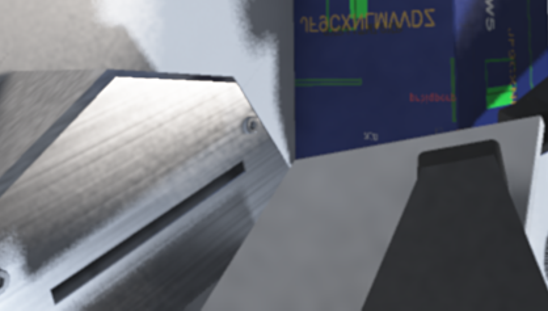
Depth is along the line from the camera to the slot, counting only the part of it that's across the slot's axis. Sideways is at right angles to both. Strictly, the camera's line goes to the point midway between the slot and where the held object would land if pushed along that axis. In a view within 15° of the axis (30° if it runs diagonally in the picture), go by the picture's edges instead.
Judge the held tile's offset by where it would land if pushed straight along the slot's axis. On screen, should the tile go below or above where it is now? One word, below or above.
above
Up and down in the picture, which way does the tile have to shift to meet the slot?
Up
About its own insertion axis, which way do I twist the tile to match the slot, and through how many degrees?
Clockwise, through 11.3 degrees.
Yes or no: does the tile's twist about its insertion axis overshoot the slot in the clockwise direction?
No
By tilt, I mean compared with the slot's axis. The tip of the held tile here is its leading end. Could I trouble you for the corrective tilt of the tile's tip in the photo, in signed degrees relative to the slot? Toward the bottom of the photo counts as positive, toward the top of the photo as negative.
-11.9°
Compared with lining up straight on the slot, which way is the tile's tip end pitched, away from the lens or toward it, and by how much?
Toward the lens, 4.3°
